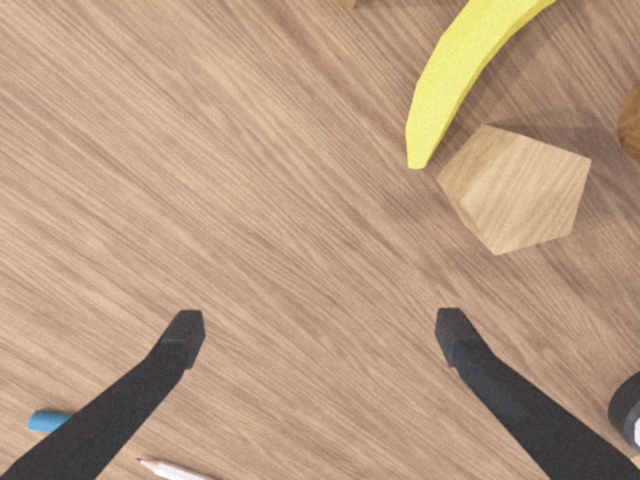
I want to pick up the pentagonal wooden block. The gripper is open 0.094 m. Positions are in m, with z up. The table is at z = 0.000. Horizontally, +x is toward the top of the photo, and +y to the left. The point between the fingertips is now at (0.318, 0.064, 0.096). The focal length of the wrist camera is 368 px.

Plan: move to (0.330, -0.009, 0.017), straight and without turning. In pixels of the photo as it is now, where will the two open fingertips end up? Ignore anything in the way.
(363, 224) and (522, 222)

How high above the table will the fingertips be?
0.017 m

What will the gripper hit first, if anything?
The pentagonal wooden block

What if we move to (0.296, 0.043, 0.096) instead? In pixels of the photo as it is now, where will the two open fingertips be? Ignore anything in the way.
(259, 365) and (477, 363)
